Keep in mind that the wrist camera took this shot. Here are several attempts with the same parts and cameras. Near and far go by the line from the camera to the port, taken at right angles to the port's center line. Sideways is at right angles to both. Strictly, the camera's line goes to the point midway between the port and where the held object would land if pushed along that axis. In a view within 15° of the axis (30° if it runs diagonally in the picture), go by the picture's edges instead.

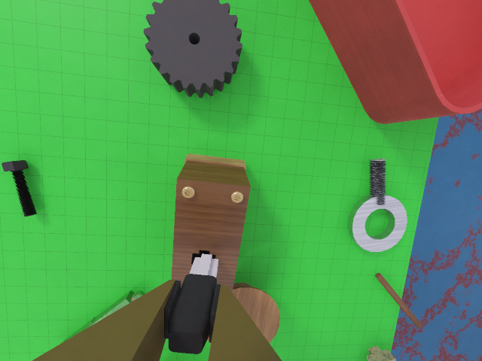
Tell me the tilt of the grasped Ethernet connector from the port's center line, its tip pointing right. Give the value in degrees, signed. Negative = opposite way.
+6.6
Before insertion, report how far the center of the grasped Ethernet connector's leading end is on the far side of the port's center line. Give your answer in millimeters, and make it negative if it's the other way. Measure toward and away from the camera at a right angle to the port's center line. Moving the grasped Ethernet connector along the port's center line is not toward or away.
+1.4
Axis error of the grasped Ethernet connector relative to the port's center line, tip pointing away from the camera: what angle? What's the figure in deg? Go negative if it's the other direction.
+3.3
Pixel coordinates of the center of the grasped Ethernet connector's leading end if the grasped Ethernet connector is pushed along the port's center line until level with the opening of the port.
(206, 262)
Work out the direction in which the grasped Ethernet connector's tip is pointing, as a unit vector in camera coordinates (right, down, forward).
[0.02, -0.28, 0.96]

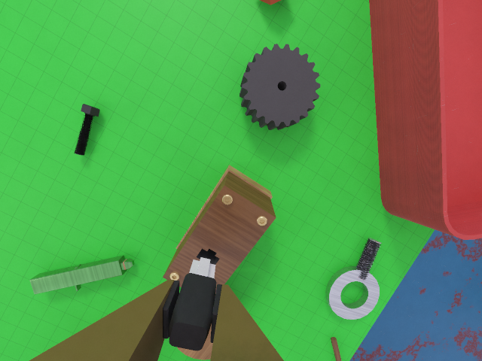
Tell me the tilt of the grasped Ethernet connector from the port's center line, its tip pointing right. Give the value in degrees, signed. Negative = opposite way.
-2.1
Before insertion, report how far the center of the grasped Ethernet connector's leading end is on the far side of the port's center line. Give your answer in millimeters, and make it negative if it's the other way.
-3.7
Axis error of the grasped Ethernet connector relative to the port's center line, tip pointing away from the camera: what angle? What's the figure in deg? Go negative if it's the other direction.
+7.8
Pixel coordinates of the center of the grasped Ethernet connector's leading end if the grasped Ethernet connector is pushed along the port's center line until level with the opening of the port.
(207, 252)
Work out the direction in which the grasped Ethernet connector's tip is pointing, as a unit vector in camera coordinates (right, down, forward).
[-0.05, -0.16, 0.99]

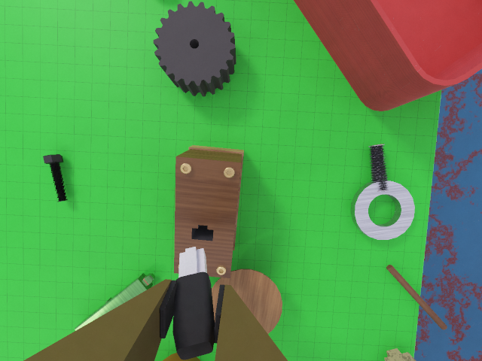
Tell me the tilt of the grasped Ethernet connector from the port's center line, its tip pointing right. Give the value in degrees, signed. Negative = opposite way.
-17.7
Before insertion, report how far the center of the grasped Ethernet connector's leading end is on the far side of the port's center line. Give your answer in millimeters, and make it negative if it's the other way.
+3.9
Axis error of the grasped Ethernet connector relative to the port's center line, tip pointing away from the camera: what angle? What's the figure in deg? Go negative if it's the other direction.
-11.3
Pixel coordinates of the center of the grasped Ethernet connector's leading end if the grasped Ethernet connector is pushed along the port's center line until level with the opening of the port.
(198, 239)
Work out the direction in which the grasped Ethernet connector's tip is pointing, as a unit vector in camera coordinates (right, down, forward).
[-0.20, -0.52, 0.83]

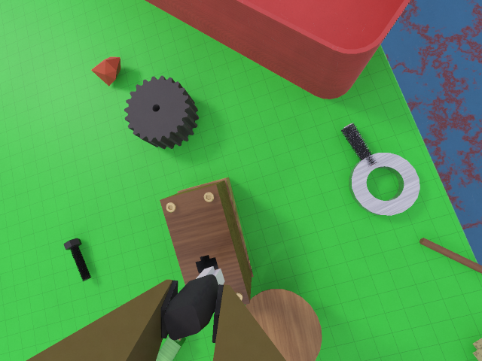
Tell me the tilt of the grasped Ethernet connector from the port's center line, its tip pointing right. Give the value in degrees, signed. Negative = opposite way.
+5.5
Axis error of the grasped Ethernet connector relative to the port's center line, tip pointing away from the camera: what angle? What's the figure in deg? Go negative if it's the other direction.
+7.6
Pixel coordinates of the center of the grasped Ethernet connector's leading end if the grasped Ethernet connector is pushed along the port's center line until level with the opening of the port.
(216, 268)
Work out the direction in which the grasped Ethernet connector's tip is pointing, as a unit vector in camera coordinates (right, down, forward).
[0.11, 0.08, 0.99]

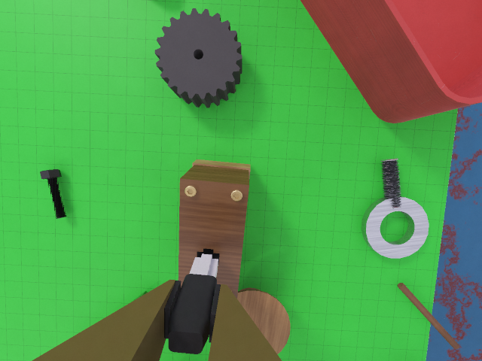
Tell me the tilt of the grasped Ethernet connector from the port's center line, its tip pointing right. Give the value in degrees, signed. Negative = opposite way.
0.0
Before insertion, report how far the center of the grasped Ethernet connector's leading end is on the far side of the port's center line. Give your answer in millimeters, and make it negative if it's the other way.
0.0
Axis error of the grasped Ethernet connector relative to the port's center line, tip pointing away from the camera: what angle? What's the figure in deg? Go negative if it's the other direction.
0.0
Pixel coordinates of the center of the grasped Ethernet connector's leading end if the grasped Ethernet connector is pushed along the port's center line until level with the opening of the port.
(207, 258)
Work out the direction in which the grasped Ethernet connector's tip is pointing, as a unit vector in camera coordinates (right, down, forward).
[0.02, -0.28, 0.96]

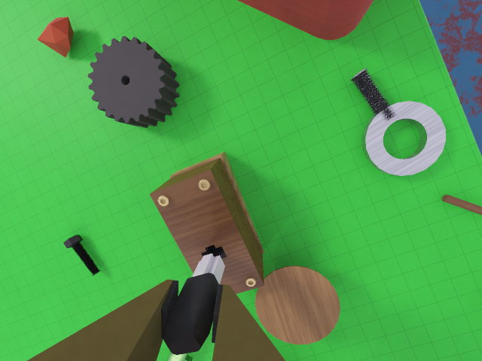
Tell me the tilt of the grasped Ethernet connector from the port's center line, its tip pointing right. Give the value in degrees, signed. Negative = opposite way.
+3.4
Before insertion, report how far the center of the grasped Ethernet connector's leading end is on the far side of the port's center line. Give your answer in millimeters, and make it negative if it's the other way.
+2.2
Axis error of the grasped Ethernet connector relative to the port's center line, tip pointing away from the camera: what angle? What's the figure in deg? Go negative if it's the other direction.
-1.4
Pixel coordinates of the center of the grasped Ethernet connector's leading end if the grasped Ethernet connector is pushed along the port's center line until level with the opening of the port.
(213, 258)
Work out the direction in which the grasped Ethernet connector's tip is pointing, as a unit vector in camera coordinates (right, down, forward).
[0.12, -0.29, 0.95]

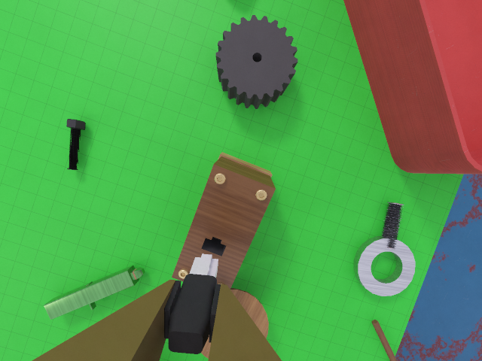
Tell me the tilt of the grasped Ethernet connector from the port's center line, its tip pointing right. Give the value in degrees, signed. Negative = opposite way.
-1.5
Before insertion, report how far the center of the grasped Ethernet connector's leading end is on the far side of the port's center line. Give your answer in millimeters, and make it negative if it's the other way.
+5.3
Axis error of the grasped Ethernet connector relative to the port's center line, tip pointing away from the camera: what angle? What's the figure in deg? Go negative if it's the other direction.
-2.6
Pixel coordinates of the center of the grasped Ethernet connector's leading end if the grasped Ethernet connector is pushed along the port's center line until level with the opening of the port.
(209, 255)
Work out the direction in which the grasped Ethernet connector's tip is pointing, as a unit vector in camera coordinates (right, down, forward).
[0.02, -0.28, 0.96]

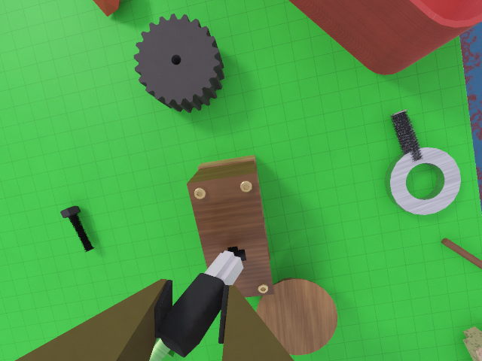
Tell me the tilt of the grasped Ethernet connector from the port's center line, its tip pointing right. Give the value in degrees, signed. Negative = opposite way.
+26.9
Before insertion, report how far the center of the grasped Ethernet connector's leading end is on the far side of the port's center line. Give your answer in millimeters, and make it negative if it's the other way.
-2.2
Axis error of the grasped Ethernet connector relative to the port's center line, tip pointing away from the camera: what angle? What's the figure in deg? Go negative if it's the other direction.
-17.2
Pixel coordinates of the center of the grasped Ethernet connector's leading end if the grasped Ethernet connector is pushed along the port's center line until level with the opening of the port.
(232, 252)
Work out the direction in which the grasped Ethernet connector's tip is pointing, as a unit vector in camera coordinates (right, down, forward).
[0.49, -0.45, 0.75]
